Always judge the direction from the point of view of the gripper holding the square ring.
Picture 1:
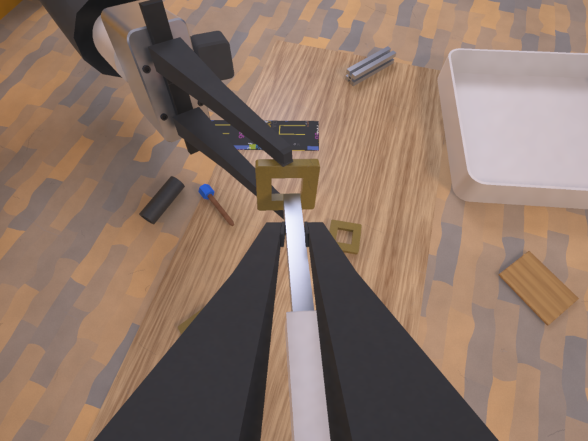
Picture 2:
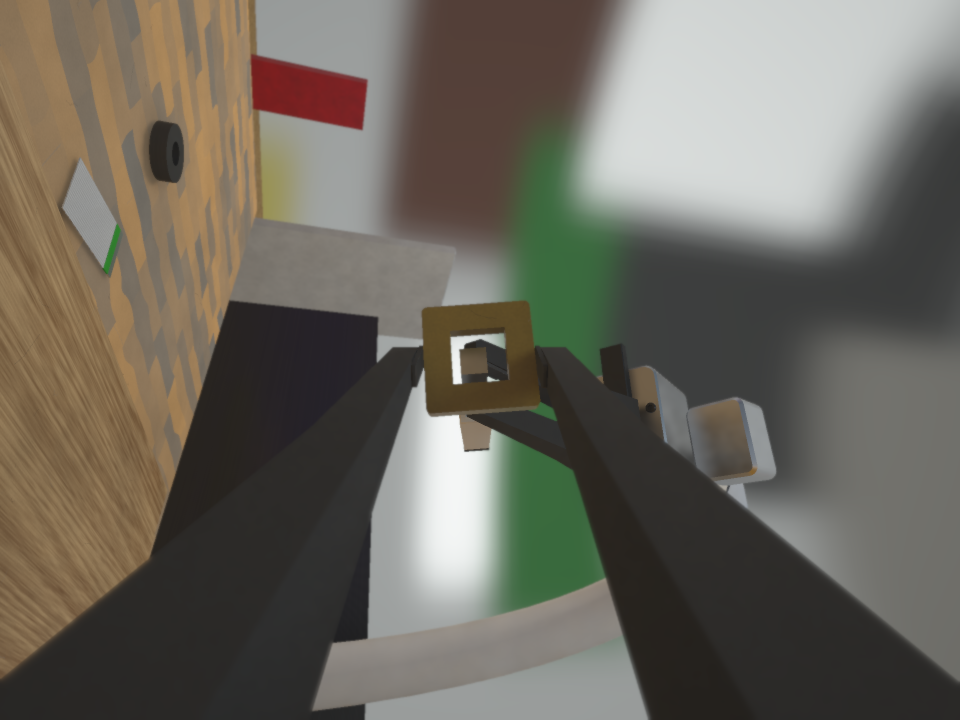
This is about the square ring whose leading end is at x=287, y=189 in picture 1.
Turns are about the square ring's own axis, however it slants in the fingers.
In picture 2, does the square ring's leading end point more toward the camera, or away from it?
away
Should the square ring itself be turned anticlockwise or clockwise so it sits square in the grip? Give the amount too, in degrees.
4.5° clockwise
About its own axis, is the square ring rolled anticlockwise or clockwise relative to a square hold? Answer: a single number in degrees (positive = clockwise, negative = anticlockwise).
-4.5
